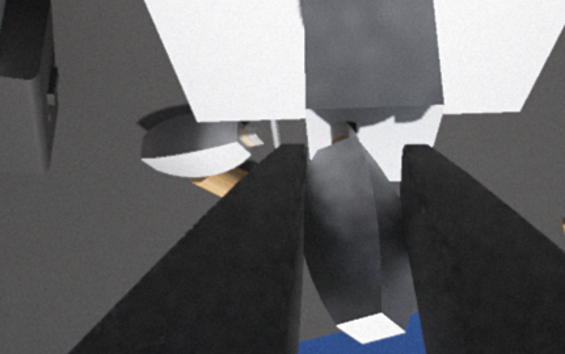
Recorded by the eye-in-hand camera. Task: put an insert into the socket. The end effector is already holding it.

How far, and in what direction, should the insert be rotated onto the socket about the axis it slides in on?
25 degrees clockwise

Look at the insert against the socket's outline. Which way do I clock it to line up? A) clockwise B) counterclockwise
A

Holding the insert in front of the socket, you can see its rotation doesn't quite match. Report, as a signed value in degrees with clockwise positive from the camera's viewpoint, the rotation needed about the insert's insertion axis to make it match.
+25 degrees

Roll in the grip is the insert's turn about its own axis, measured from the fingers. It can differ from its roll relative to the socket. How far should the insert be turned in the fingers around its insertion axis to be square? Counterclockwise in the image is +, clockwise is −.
-27°

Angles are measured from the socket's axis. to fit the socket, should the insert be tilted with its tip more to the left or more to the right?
right

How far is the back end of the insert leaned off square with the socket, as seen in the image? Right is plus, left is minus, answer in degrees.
4°

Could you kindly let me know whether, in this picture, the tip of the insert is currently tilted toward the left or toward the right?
The tip is tilted toward the left.

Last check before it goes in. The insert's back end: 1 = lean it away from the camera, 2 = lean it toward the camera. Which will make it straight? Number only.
1

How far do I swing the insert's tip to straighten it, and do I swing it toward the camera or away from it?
11°, toward the camera
